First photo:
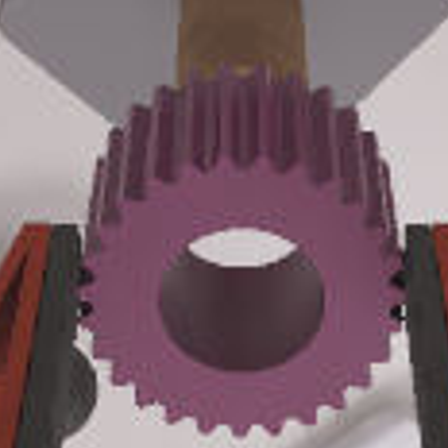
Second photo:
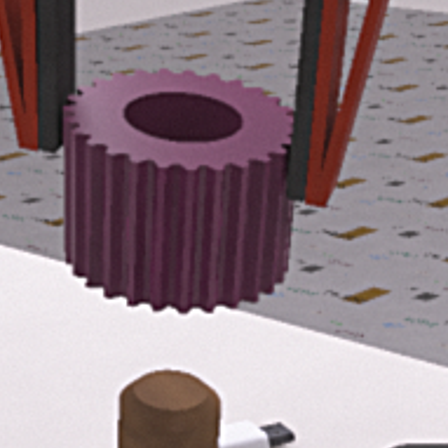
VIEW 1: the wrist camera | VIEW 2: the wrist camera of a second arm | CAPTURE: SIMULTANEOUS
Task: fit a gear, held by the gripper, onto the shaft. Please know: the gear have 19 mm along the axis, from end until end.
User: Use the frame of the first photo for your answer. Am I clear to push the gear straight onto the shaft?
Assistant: Yes. It's lined up and straight, so push it straight on.
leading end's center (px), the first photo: [241, 200]
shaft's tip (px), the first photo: [241, 111]
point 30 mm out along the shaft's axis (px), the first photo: [242, 256]
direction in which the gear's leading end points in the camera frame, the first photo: [0.00, -0.50, 0.87]
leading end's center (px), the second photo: [176, 257]
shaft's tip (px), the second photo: [171, 389]
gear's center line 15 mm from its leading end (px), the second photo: [182, 145]
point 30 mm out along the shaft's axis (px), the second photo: [180, 180]
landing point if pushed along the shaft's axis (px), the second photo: [171, 389]
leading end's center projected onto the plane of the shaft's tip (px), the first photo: [241, 109]
